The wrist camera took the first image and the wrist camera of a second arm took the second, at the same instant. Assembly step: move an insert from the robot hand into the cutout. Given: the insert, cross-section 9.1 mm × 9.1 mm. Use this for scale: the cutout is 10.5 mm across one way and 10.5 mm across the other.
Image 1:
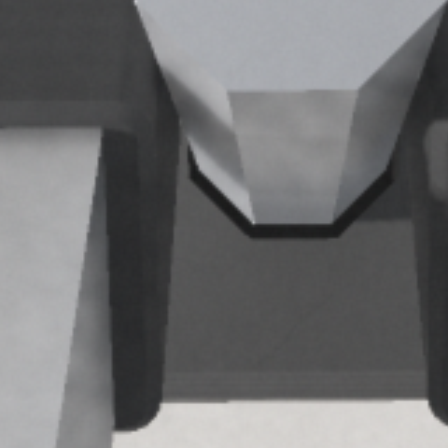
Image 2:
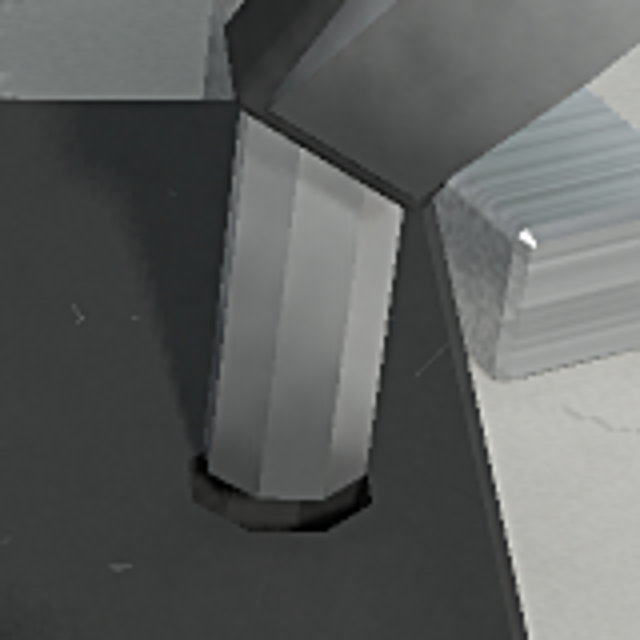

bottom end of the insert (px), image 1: (292, 131)
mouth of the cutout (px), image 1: (293, 133)
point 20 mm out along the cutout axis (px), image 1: (294, 87)
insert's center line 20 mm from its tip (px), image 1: (292, 85)
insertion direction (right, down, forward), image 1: [-0.01, 0.12, 0.99]
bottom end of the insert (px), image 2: (284, 455)
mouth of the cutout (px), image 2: (279, 482)
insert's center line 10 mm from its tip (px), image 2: (302, 309)
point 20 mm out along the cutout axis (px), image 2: (315, 184)
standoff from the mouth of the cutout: 1.9 mm
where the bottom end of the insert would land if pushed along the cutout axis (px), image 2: (280, 482)
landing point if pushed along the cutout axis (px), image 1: (292, 135)

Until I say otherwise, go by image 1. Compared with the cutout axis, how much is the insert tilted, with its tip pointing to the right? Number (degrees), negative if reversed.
0

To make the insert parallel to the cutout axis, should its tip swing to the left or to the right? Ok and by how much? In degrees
0°
